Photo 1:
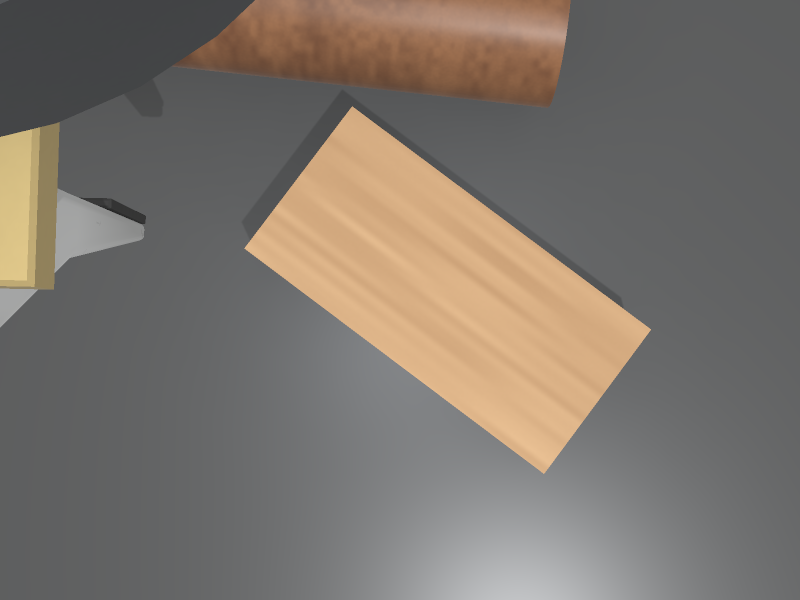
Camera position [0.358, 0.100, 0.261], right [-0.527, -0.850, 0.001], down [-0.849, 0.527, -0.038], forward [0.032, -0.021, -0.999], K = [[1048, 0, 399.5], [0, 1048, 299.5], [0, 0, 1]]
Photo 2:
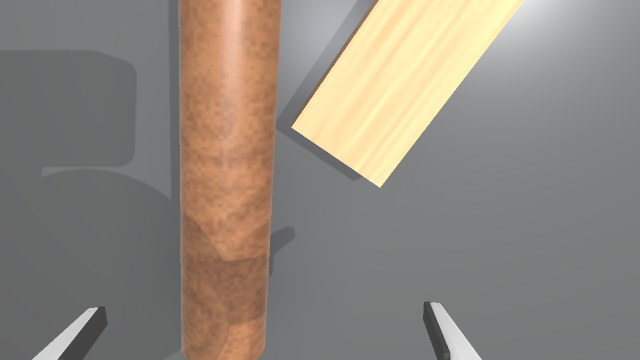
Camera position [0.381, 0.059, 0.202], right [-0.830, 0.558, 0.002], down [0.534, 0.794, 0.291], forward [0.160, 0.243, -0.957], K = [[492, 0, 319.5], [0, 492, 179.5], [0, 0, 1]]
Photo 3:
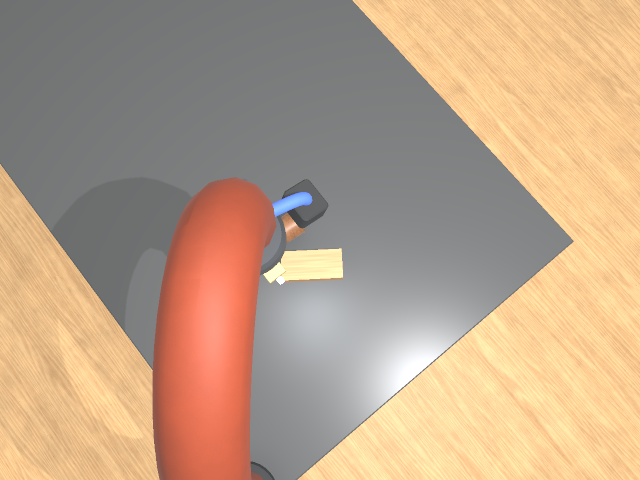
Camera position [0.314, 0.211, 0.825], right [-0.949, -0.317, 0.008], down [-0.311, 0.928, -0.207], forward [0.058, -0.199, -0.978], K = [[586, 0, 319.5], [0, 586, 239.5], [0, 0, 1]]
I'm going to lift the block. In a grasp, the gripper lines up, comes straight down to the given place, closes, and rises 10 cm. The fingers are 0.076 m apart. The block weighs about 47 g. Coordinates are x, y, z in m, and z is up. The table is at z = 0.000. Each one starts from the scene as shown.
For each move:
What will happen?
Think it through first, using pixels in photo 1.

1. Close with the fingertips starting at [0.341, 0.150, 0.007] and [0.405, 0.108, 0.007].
Open fingertips: [260, 506] and [268, 191]
Their height above the table: 0.007 m
Way in: clear.
The fingers overlap it by 0.015 m from their tips.
They only catch its edge, so the first finger pushes it aside.
Answer: A finger catches its edge, and pushes it aside.

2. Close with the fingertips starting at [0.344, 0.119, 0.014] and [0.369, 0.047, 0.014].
Open fingertips: [364, 431] and [566, 181]
Their height above the table: 0.014 m
Way in: clear.
The fingers overlap it by 0.009 m from their tips.
Width at the pads: 0.040 m
Once gripped, the pads press on it head-on.
Weight: about 47 g
Center of mass: [445, 291], 0.006 m horizontally from the middle of where it's gripped
The pads can hold that.
Answer: It's held firmly, and lifts cleanly.

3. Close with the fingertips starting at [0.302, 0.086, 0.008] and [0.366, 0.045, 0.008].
Open fingertips: [571, 504] and [575, 189]
Their height above the table: 0.008 m
Way in: clear.
The fingers overlap it by 0.014 m from their tips.
They meet a corner or a slope.
That's too steep for friction to hold.
Answer: It slips out as the fingers close.

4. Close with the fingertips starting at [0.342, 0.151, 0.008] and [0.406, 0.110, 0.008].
Open fingertips: [252, 505] and [260, 190]
Their height above the table: 0.008 m
Way in: clear.
The fingers overlap it by 0.015 m from their tips.
They only catch its edge, so the first finger pushes it aside.
Answer: A finger catches its edge, and pushes it aside.

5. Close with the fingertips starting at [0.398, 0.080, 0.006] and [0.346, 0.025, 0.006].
Open fingertips: [382, 154] and [686, 215]
Their height above the table: 0.006 m
Way in: a finger hits the block at [382, 132].
Answer: A finger hits the block on the way in.

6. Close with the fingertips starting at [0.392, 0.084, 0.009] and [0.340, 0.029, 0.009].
Open fingertips: [381, 186] and [689, 247]
Their height above the table: 0.009 m
Way in: a finger hits the block at [380, 167].
Answer: A finger hits the block on the way in.
